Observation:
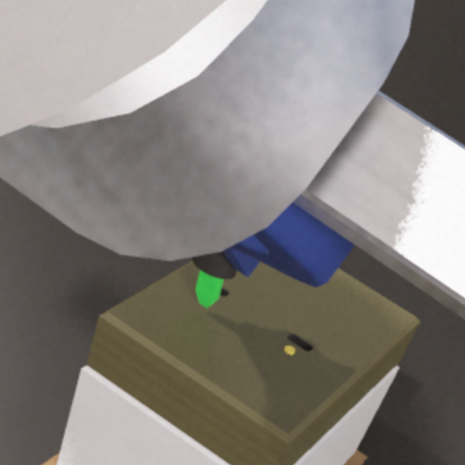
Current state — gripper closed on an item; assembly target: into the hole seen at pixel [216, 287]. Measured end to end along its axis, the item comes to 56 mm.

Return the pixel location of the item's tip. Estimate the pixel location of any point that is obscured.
(204, 304)
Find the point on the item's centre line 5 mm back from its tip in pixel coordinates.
(209, 282)
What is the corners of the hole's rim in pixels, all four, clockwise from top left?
(203, 283), (209, 279), (230, 292), (223, 296)
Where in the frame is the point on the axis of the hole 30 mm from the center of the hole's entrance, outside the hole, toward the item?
(264, 149)
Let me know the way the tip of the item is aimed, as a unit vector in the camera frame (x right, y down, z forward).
[-0.23, 0.71, 0.66]
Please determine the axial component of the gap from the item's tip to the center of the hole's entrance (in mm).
1.7
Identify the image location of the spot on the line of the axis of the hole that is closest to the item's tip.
(219, 281)
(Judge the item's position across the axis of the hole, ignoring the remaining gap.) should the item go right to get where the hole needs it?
yes
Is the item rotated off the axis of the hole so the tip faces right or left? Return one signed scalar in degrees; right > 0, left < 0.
4
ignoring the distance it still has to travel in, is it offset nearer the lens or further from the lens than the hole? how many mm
nearer the lens, 9.2 mm
